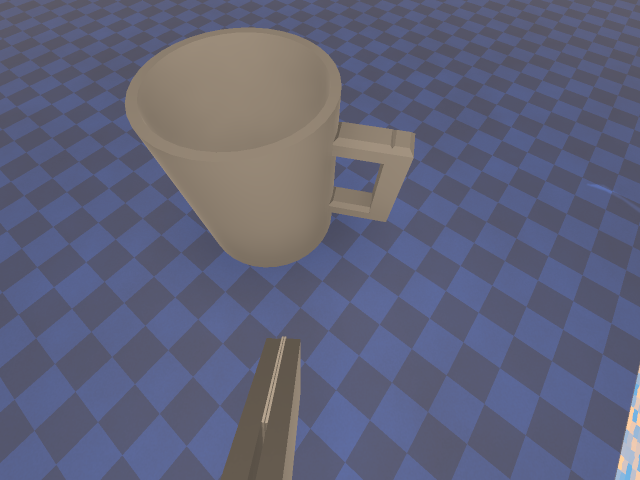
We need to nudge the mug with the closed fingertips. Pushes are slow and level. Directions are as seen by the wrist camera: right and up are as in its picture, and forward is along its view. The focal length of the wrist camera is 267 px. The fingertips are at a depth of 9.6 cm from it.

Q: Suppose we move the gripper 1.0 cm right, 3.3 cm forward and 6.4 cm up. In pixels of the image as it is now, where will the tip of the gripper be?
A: (315, 197)

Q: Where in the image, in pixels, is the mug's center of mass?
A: (274, 175)

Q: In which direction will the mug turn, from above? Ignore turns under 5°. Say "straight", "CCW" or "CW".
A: CCW
